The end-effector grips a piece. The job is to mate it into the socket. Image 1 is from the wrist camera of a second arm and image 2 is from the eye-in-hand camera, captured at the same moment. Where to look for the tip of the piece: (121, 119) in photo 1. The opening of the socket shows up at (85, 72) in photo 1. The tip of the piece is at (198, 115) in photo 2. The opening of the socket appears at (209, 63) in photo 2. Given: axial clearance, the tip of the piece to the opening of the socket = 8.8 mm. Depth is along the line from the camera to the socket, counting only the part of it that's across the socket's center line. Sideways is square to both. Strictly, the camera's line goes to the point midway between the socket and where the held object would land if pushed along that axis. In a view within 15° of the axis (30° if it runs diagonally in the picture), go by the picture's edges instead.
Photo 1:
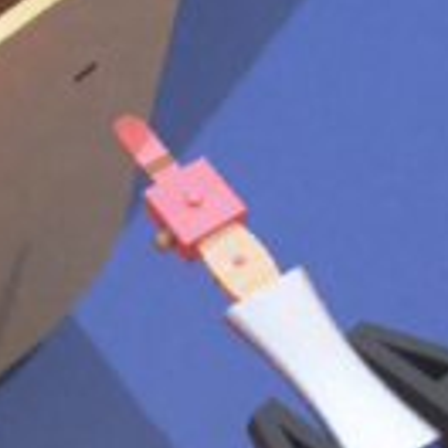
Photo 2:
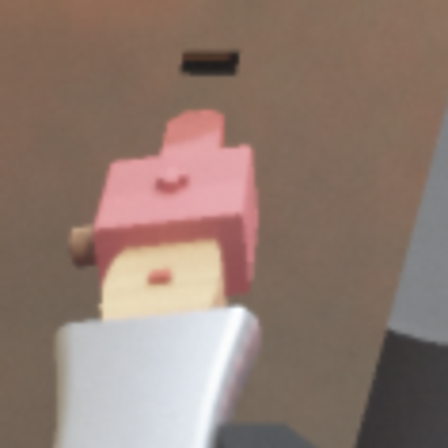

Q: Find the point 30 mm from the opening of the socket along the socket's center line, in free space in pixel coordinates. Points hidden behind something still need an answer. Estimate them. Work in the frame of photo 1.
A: (257, 199)

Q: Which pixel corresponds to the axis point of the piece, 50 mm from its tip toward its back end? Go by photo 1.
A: (349, 401)

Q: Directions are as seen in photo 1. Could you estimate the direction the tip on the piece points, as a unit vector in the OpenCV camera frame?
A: [-0.44, -0.71, 0.55]

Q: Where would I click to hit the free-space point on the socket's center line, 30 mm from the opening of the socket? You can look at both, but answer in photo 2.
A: (302, 253)

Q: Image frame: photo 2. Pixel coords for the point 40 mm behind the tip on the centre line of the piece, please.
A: (142, 415)

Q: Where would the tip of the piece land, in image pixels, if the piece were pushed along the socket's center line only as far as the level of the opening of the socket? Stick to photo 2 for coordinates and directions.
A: (176, 66)

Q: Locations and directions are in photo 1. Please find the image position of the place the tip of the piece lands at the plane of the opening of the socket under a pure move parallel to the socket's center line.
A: (72, 83)

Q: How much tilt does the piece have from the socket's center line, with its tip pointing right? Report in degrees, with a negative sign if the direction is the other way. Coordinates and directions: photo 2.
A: 13.2

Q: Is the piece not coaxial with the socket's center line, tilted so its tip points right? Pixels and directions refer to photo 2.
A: Yes

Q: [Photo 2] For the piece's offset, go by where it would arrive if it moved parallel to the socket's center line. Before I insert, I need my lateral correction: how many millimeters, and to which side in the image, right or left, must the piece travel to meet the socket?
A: 2 mm, right

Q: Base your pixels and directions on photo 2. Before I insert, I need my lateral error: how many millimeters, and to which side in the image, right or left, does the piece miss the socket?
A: 2 mm, left

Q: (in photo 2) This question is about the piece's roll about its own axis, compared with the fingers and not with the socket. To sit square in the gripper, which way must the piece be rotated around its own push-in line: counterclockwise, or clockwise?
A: It must be rotated clockwise, by 11.4 degrees.

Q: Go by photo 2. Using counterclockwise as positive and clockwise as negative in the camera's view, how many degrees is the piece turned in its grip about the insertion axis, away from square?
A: +11.4°

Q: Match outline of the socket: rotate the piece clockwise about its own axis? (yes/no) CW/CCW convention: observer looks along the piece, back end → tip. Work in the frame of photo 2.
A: Yes
